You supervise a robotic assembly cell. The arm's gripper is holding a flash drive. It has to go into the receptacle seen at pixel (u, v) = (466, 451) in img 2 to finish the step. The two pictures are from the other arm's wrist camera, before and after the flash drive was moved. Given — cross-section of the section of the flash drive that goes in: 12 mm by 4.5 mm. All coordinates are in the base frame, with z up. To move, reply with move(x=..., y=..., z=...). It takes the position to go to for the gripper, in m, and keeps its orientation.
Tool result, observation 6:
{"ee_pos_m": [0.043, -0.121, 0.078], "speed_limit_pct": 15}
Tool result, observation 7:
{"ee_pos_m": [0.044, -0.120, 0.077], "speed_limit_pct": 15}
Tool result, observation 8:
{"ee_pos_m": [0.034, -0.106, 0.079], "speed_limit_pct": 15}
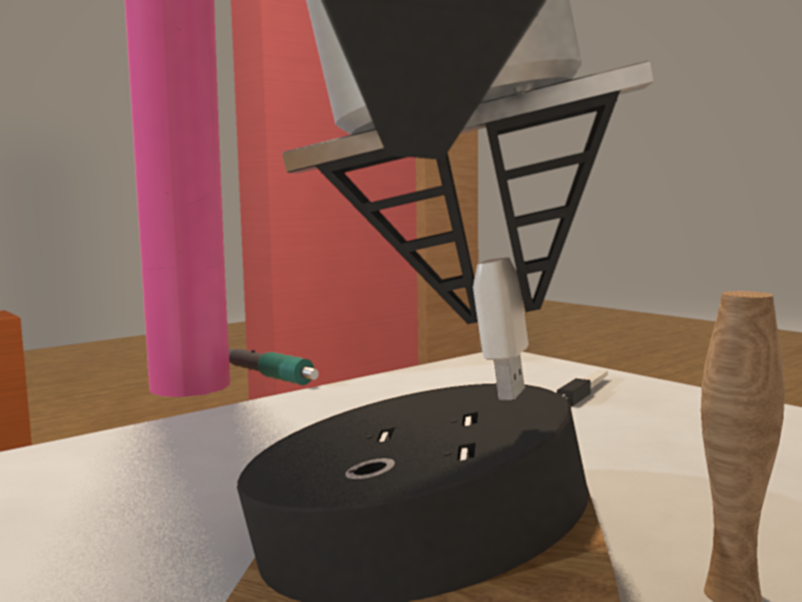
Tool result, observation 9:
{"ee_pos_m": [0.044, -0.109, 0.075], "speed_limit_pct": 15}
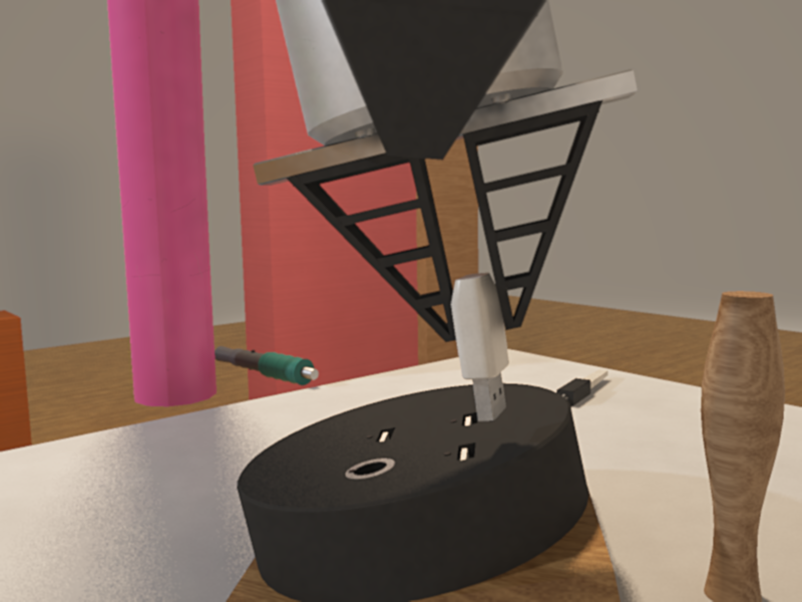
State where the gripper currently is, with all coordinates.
[0.044, -0.109, 0.075]
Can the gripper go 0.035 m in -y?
move(x=0.044, y=-0.144, z=0.075)
